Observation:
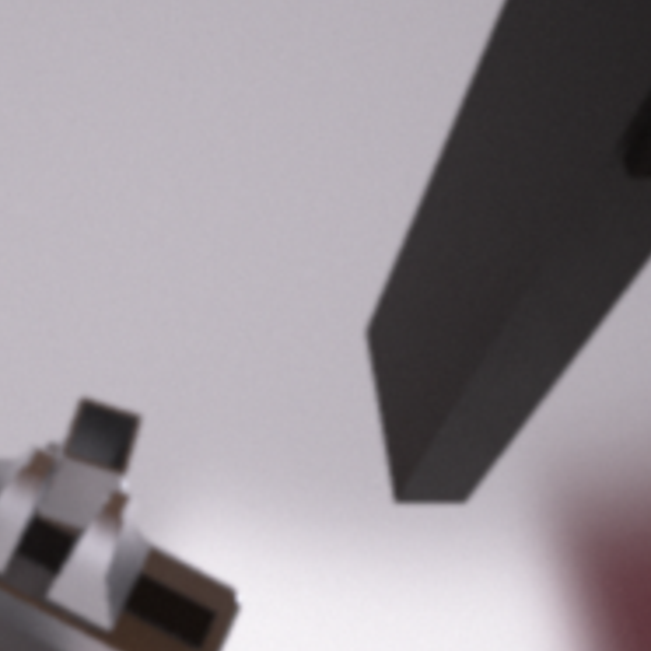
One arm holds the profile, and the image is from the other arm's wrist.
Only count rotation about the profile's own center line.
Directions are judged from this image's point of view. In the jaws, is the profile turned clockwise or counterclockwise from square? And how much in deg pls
counterclockwise, 10.1°
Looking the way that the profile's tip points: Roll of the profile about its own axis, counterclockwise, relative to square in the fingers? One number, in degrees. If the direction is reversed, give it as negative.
-10.1
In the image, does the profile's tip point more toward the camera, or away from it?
toward
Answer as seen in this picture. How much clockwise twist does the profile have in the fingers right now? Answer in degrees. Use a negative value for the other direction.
-10.1
